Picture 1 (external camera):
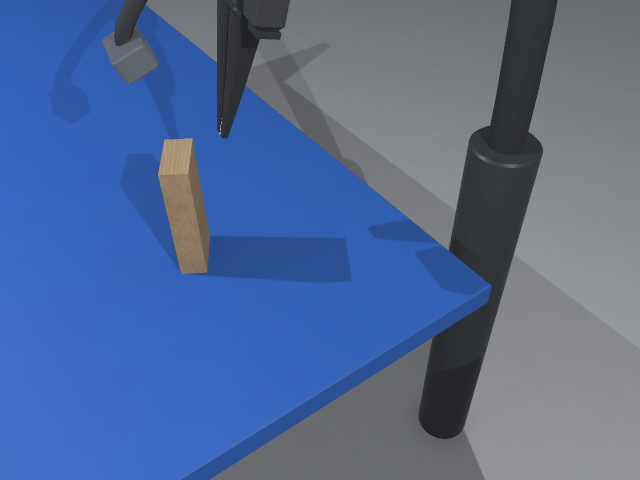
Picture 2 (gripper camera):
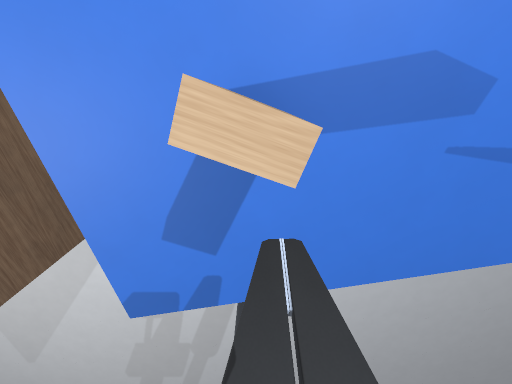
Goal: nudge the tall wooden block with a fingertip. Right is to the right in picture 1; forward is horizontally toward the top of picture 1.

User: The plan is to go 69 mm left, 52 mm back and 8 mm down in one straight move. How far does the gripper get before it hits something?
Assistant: About 28 mm
